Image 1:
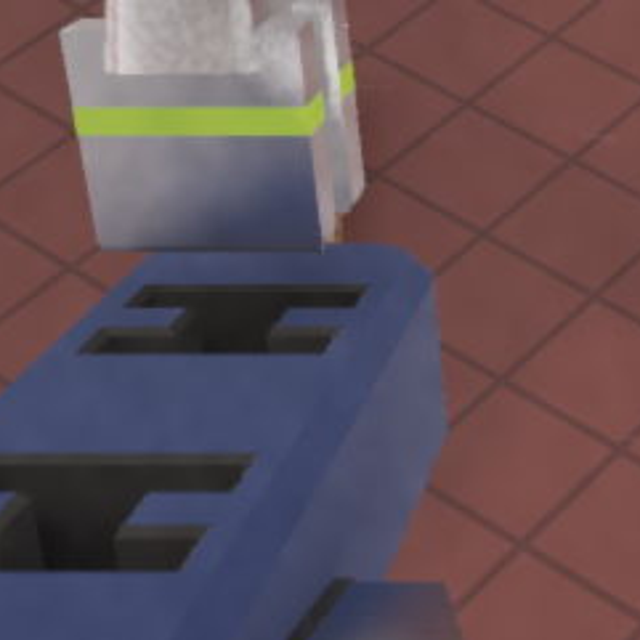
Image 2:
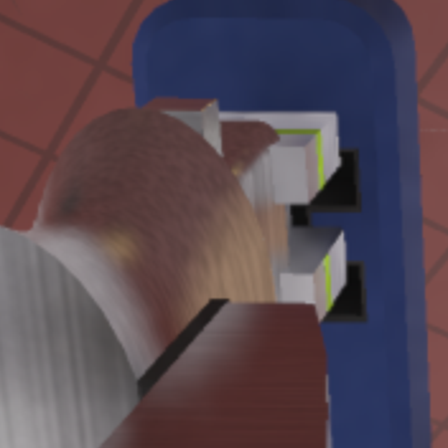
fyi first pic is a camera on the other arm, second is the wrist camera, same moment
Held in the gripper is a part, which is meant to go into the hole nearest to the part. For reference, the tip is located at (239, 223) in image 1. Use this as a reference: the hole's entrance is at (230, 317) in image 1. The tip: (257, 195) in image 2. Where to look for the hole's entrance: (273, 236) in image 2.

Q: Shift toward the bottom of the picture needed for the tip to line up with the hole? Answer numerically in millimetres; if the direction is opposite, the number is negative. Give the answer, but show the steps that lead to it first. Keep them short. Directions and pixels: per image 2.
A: Tip at (257, 195), hole at (273, 236)
Gap along the axis ≈ 6.8 mm
Pushed straight in, it lands at (270, 182)
Its miss has a component of 53.8 px toward the top of the picture
Scale that way ≈ 8.28 px/mm
Offset = 53.8 / 8.28 = 6.5 mm
Answer: 6.5
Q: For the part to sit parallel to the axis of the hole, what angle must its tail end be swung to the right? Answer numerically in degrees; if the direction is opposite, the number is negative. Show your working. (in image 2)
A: Tip at (257, 195)
50 mm back along its center line: (130, 331)
If it were straight, that would be at (131, 321)
The difference has a component of 1.3 px to the left
At about 11.21 px/mm, that's 1.3 / 11.21 = 0.1 mm
Its tail end leans asin(0.1 / 50) = 0° that way
Answer: 0
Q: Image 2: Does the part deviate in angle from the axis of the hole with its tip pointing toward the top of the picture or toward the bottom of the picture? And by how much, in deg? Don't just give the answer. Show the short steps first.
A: Tip at (257, 195)
50 mm back along its center line: (130, 331)
If it were straight, that would be at (131, 321)
The difference has a component of 9.9 px toward the bottom of the picture
At about 10.81 px/mm, that's 9.9 / 10.81 = 0.9 mm
Its tail end leans asin(0.9 / 50) = 1° that way, so its tip points toward the top of the picture
Answer: up, 1°
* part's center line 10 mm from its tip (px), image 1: (223, 111)
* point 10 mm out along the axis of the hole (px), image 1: (214, 205)
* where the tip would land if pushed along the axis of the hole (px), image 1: (249, 296)
